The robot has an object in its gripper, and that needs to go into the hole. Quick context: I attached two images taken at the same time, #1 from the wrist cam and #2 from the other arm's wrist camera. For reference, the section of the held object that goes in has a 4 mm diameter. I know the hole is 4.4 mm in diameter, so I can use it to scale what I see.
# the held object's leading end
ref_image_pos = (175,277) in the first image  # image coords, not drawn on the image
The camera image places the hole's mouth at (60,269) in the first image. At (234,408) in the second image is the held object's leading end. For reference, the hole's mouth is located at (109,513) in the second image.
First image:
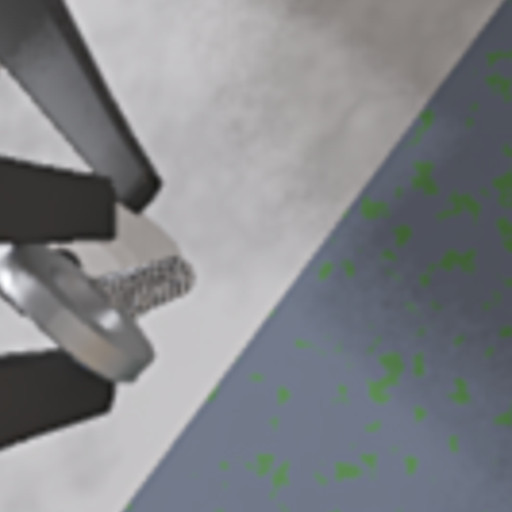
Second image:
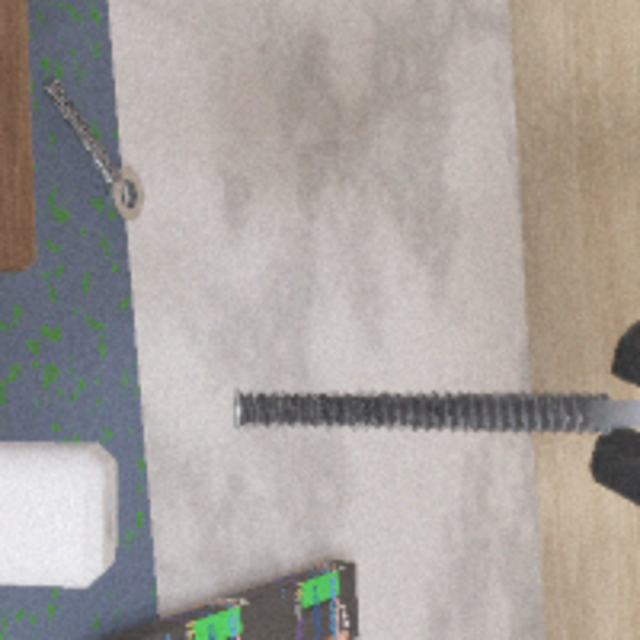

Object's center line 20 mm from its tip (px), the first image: (128,293)
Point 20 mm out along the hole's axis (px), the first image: (2,282)
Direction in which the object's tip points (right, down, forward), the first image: [0.16, 0.02, 0.99]
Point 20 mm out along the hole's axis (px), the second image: (345,519)
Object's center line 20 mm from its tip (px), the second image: (458,411)
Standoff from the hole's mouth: 10.4 mm
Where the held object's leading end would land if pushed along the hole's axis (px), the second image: (122,407)
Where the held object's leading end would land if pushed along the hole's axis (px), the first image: (195,270)
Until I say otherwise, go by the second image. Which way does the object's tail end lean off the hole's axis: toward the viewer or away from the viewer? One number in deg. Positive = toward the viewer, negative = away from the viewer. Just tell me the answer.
0.0
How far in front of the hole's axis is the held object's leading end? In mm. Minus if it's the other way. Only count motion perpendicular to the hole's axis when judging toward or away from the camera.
-9.8
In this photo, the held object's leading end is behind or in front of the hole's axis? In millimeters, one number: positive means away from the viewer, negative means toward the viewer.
+9.8
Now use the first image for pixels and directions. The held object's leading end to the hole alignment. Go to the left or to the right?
Left
